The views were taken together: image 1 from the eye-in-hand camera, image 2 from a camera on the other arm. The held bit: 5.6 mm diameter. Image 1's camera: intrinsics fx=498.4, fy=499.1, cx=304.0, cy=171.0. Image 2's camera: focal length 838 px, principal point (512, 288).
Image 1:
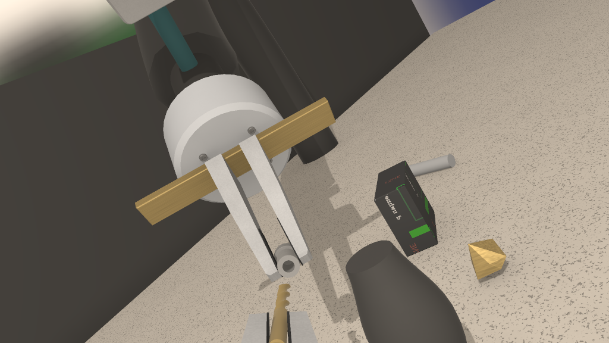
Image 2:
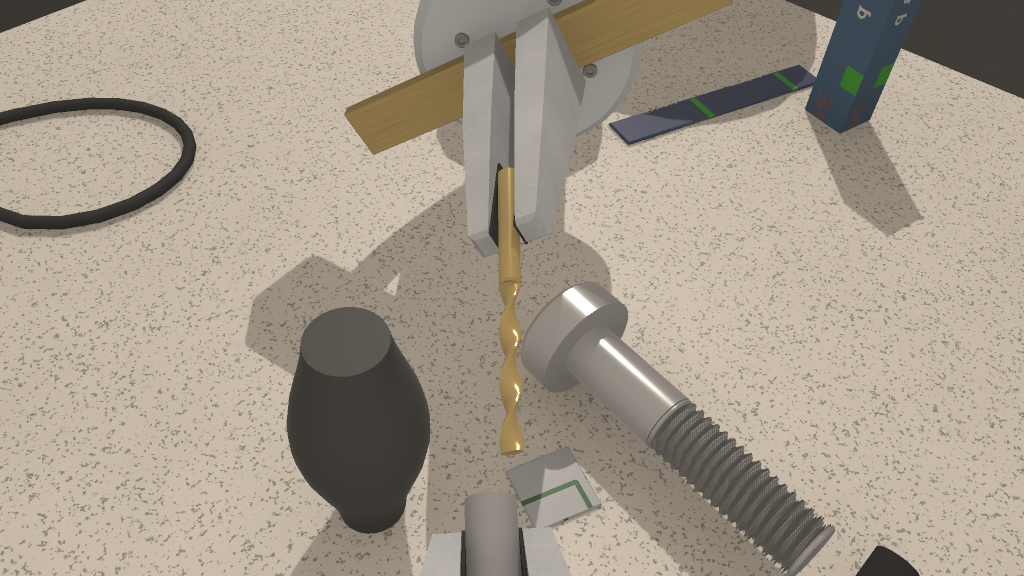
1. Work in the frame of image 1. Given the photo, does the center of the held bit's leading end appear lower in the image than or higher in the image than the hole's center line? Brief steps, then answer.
Leading end at (284, 286), hole at (288, 266)
Gap along the axis ≈ 12.0 mm
Pushed straight in, it lands at (284, 280)
Its miss has a component of 14.5 px down in the image
Scale that way ≈ 2.08 px/mm
Offset = 14.5 / 2.08 = 7.0 mm
Answer: Lower
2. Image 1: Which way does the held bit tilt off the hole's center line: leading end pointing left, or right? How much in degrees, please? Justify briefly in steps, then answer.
Leading end at (284, 286)
50 mm back along its center line: (280, 319)
If it were straight, that would be at (287, 318)
The difference has a component of 7.2 px left
At about 2.81 px/mm, that's 7.2 / 2.81 = 2.6 mm
Its rear end leans asin(2.6 / 50) = 3° that way, so its leading end points right
Answer: 3° right
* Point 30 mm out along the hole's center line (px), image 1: (290, 279)
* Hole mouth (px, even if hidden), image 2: (490, 499)
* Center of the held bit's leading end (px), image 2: (512, 452)
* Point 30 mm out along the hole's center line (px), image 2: (484, 370)
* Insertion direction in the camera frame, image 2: [0.06, 0.84, -0.54]
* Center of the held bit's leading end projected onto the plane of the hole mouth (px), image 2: (515, 506)
